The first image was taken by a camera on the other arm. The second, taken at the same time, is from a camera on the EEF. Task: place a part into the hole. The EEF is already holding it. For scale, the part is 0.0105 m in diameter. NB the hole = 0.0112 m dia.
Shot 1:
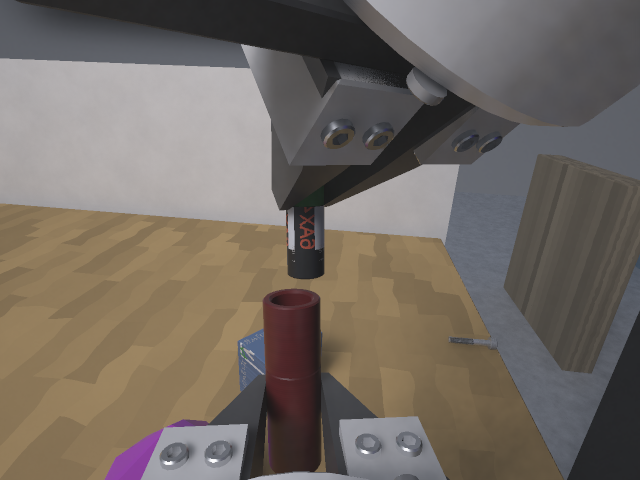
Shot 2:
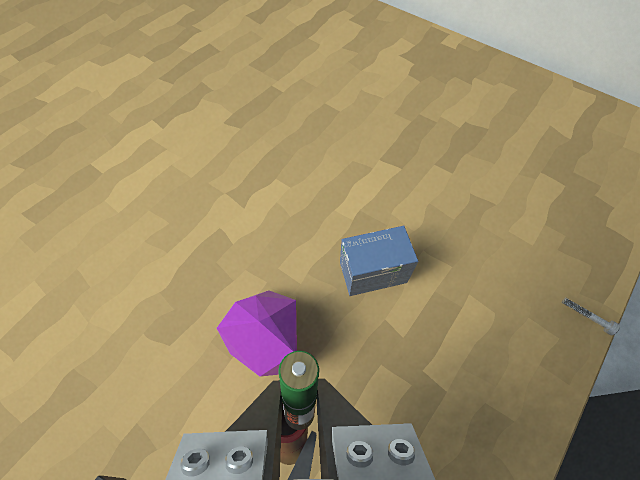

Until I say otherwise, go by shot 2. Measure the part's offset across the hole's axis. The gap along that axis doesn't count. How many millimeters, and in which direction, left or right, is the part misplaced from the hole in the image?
4.8 mm, right
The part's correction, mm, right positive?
-4.8 mm
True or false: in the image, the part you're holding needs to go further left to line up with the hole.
True
